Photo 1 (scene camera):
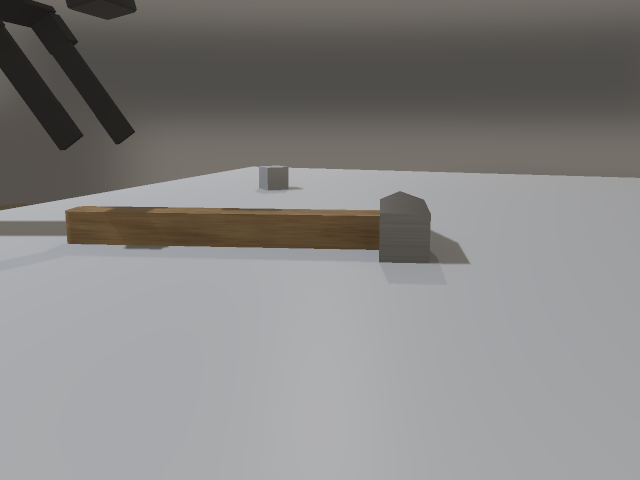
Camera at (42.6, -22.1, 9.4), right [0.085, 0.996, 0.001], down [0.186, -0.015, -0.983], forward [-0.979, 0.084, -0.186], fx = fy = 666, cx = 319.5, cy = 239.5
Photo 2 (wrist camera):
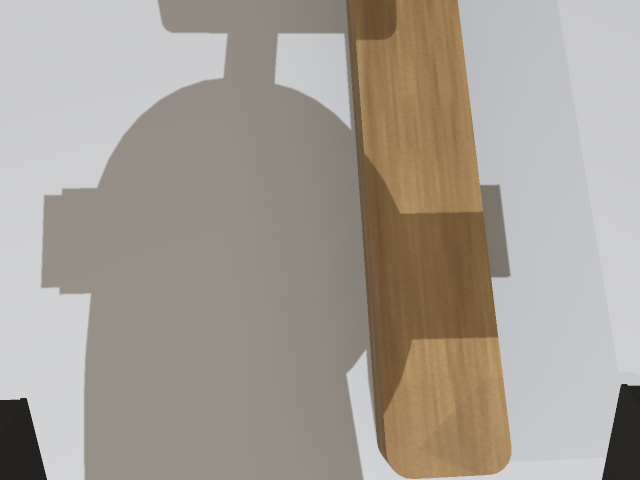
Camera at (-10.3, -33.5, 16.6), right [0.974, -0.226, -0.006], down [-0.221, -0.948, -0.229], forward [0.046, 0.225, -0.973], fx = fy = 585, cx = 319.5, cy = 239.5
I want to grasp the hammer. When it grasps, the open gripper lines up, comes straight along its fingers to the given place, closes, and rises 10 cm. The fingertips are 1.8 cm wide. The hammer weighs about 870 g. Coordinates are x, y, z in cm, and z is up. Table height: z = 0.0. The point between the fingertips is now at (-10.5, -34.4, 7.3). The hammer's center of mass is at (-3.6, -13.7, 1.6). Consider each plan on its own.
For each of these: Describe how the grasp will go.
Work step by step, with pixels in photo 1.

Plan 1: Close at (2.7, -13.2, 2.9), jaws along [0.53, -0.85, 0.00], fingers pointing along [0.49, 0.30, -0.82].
Open fingertips: (354, 227) and (456, 214)
Their height above the table: 2.9 cm
Way in: clear.
The fingers overlap it by 1.0 cm from their tips.
They meet a corner or a slope.
That's too steep for friction to hold.
Answer: It slips out of the fingers as they lift.

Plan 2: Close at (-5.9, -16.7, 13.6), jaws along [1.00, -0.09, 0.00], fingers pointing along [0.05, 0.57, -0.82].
Open fingertips: (338, 47) and (336, 58)
Their height above the table: 13.6 cm
Way in: clear.
Between the pads: nothing. They close 12.0 cm short of it.
Answer: The fingers miss it, and close on air.
